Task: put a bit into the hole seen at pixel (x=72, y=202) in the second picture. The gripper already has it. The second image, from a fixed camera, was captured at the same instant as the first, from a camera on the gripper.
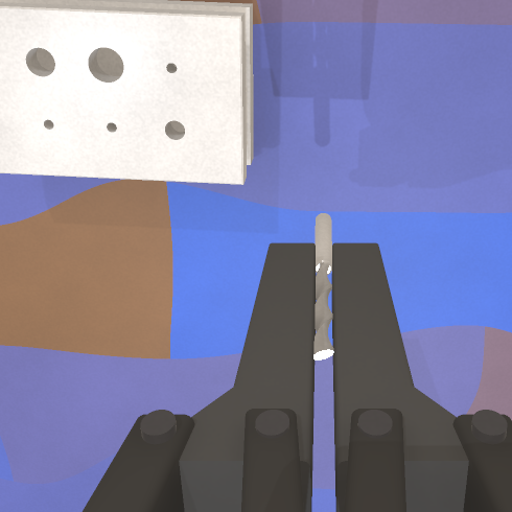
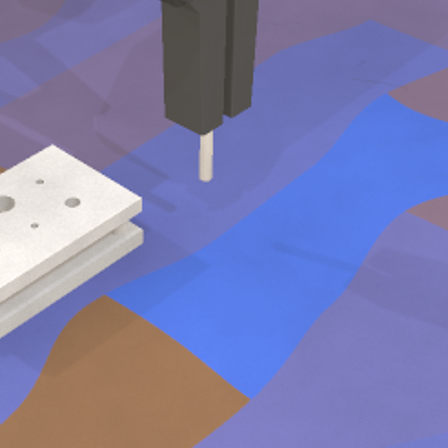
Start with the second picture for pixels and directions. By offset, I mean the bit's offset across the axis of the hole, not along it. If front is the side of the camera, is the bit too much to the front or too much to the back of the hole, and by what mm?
Too much to the back, 9 mm.

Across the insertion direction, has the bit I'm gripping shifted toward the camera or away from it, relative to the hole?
It has shifted away from the camera.

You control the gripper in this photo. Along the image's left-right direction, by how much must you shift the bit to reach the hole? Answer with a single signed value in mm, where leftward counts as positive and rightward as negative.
+42 mm

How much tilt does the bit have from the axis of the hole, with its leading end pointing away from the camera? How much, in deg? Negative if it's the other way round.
-2
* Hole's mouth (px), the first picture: [175, 130]
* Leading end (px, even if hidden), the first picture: [323, 219]
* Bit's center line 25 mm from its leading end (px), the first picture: [323, 273]
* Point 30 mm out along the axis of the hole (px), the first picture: [136, 181]
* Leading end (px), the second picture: [205, 178]
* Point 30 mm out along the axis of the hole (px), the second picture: [67, 122]
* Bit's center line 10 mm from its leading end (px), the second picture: [206, 152]
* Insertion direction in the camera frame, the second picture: [-0.03, 0.86, 0.51]
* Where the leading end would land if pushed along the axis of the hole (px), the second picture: [205, 179]
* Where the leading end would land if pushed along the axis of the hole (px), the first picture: [323, 219]
